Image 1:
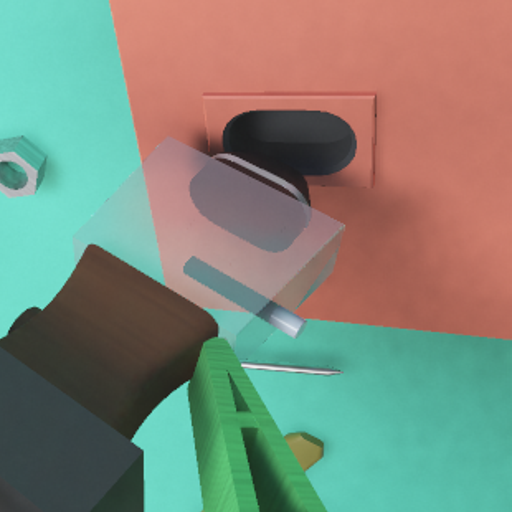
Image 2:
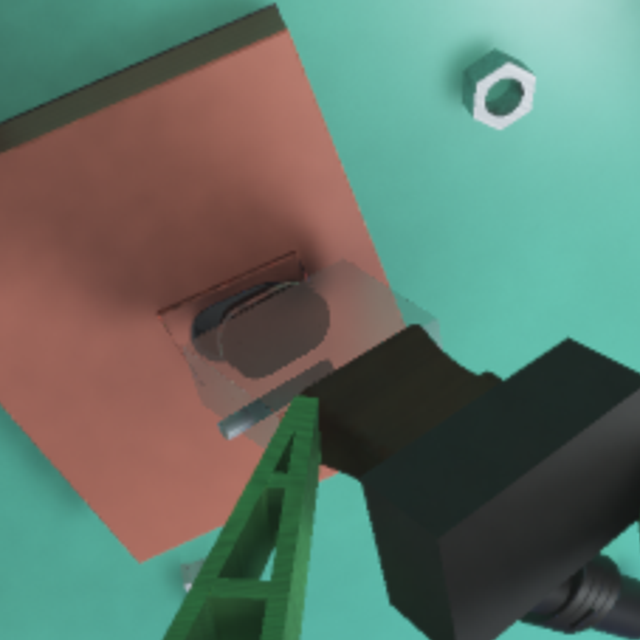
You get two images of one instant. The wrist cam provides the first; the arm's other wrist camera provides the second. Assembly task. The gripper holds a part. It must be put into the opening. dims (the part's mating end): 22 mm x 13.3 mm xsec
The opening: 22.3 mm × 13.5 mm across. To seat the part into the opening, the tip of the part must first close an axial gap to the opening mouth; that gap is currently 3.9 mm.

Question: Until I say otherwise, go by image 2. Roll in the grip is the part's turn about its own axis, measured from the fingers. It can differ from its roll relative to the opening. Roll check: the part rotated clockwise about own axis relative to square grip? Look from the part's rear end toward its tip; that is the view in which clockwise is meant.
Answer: No
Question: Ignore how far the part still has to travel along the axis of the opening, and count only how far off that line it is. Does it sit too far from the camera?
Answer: No.
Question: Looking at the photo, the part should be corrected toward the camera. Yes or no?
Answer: No
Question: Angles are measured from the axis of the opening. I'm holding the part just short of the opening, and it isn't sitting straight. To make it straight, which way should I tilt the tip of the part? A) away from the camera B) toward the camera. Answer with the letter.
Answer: B
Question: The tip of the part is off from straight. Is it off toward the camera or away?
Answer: away
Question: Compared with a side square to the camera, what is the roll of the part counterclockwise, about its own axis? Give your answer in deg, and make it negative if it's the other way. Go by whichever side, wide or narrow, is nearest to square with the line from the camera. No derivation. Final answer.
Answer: -33
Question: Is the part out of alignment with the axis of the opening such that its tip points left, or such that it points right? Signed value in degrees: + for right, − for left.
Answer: -23
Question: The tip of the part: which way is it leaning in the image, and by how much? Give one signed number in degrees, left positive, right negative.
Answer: 23°
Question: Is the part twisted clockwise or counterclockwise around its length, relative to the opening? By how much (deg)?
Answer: 11° clockwise
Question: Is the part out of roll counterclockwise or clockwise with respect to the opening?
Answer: Clockwise
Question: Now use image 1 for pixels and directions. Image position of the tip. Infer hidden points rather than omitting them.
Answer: [274, 175]
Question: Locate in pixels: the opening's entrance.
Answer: [287, 143]
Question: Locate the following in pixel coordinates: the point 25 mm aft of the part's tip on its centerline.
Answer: [194, 258]
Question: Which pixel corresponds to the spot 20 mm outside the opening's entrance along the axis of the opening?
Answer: [267, 216]
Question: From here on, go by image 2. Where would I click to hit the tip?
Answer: [251, 313]
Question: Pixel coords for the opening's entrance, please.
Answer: [248, 323]
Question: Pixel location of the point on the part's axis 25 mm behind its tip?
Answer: [324, 363]
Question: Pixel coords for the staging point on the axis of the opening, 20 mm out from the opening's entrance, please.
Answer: [267, 383]
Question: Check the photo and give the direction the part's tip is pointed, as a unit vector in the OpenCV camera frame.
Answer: [-0.63, -0.40, 0.66]
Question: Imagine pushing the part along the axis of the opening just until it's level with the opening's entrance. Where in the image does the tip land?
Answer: [248, 302]
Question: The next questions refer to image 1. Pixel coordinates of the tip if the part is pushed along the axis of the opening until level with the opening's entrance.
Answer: [277, 162]
